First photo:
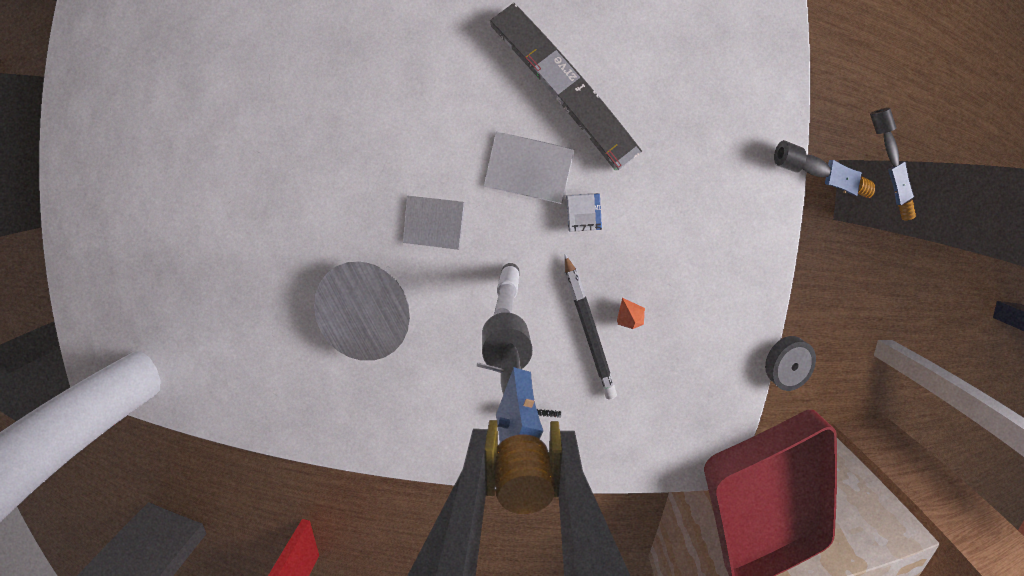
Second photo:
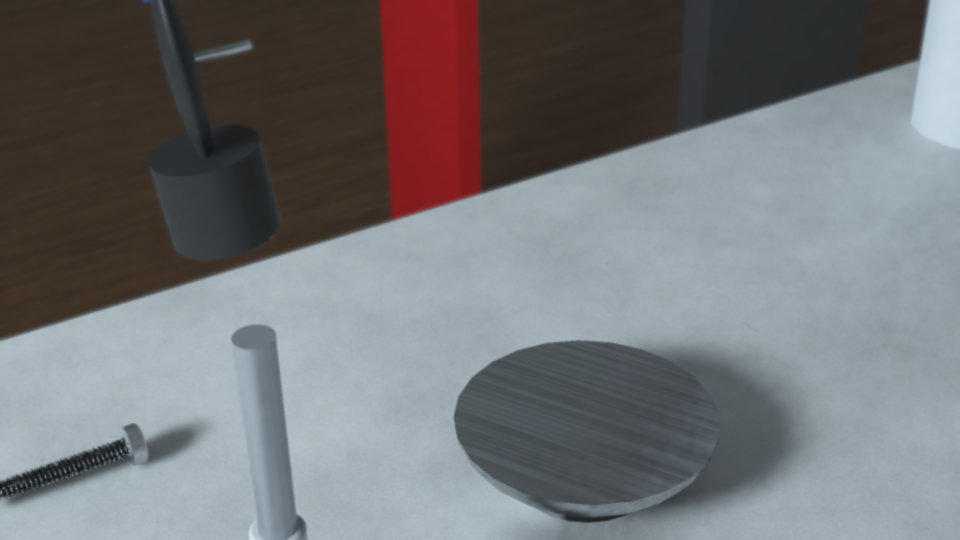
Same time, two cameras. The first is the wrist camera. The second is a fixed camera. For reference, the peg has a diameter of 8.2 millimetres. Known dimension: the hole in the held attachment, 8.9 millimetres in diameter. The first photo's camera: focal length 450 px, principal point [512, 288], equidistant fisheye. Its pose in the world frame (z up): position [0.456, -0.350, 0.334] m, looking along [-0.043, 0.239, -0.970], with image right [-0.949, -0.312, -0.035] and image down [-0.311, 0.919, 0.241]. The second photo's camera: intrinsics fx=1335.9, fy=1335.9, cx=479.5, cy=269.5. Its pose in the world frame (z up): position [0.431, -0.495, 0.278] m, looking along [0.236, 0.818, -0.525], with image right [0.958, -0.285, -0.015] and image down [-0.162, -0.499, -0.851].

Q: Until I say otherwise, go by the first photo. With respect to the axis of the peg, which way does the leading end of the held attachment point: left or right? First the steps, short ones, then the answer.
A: Leading end at [505, 333]
50 mm back along its center line: [513, 401]
If it were straight, that would be at [497, 389]
The difference has a component of 18.7 px right
At about 3.29 px/mm, that's 18.7 / 3.29 = 5.7 mm
Its back end leans asin(5.7 / 50) = 7° that way, so its leading end points left
So: Left
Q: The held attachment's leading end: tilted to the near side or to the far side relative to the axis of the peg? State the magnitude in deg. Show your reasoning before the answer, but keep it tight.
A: Leading end at [505, 333]
50 mm back along its center line: [513, 401]
If it were straight, that would be at [497, 389]
The difference has a component of 9.9 px to the far side
At about 2.89 px/mm, that's 9.9 / 2.89 = 3.4 mm
Its back end leans asin(3.4 / 50) = 4° that way, so its leading end points to the near side
So: Near side, 4°
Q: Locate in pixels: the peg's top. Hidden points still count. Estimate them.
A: [502, 316]
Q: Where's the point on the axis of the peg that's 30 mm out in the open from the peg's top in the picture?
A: [498, 339]
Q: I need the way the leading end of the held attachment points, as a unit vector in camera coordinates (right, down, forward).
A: [-0.07, -0.32, 0.94]
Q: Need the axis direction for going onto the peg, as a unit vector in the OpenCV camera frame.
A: [0.03, -0.24, 0.97]
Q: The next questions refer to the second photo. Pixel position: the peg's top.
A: [253, 336]
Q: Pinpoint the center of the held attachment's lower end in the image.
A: [227, 232]
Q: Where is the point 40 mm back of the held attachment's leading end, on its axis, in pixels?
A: [166, 16]
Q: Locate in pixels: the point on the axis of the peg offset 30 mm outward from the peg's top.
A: [235, 193]
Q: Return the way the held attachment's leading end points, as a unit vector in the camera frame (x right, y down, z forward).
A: [0.15, 0.85, 0.51]
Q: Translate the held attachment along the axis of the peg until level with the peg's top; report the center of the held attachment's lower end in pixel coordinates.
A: [242, 341]
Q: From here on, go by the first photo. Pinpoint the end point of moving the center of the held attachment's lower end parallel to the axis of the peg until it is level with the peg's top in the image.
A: [507, 316]
